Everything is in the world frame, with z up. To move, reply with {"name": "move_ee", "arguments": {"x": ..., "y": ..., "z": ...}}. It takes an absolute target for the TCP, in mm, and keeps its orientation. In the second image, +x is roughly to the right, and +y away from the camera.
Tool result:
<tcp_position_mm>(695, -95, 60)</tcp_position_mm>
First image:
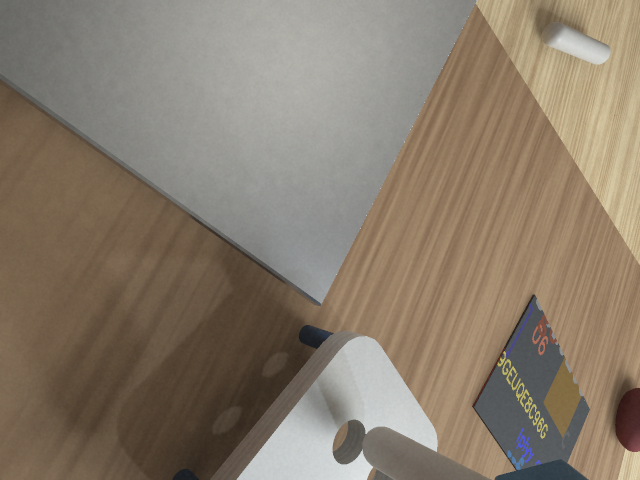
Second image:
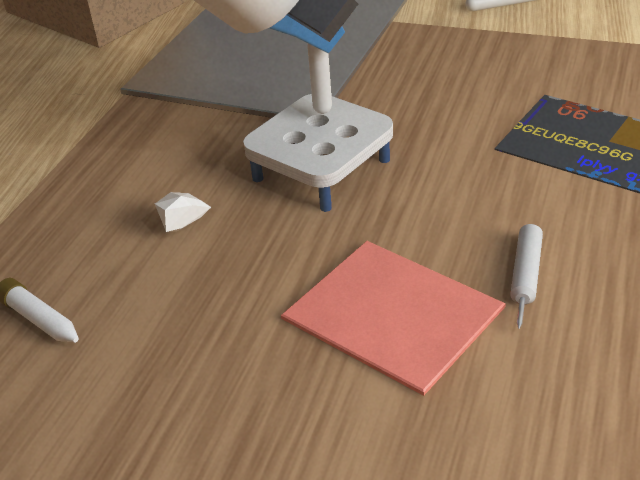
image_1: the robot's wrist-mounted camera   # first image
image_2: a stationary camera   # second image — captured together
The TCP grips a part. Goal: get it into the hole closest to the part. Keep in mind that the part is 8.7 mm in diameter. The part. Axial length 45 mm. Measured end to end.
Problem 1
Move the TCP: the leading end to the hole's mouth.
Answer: {"name": "move_ee", "arguments": {"x": 692, "y": -96, "z": 57}}
